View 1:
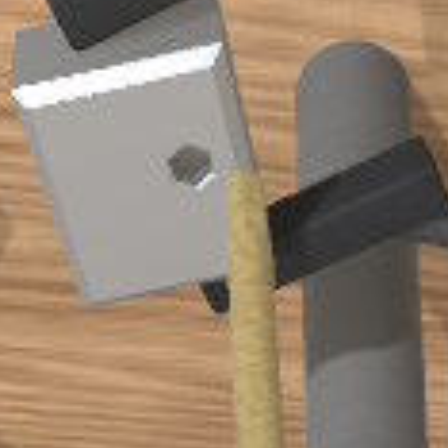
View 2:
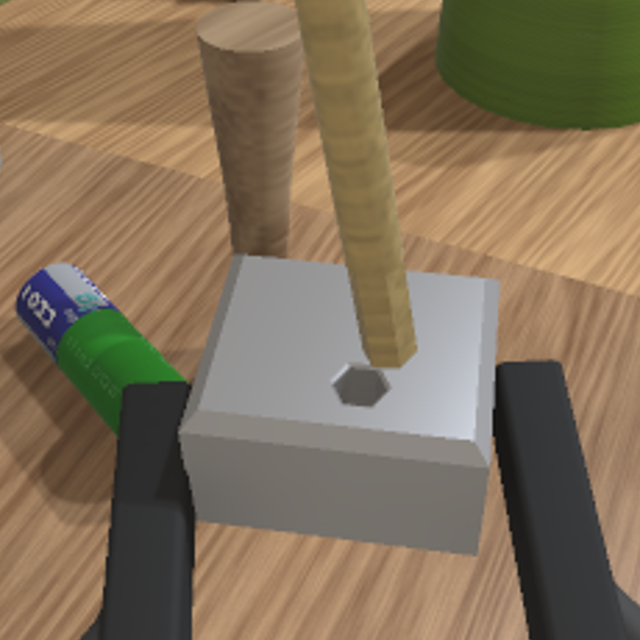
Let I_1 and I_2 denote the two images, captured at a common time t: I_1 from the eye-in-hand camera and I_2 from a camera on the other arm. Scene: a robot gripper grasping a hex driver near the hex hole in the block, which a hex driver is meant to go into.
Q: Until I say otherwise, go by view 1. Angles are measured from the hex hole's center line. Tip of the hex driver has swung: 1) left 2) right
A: 2
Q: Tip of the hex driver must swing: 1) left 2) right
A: 1
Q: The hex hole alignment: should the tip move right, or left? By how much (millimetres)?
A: 6 mm left
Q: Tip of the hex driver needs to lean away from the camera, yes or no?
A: Yes
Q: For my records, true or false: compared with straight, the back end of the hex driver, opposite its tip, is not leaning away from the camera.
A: False
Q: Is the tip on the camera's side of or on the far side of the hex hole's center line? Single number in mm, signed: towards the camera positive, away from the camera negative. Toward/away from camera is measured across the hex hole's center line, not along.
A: 4
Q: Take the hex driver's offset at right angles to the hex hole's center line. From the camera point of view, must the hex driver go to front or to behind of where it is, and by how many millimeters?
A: To behind, 4 mm
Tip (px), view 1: [245, 185]
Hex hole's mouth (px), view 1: [191, 167]
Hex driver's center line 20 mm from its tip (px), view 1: [253, 320]
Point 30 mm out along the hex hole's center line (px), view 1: [202, 322]
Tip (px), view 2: [390, 352]
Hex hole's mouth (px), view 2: [360, 384]
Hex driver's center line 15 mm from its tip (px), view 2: [365, 205]
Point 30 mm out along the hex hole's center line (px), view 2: [362, 124]
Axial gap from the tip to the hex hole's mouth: 12 mm
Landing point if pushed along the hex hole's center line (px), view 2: [387, 442]
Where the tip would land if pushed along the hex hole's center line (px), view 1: [238, 129]
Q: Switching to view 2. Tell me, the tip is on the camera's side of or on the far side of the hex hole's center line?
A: Camera's side
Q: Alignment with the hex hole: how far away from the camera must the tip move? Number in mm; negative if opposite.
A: 6
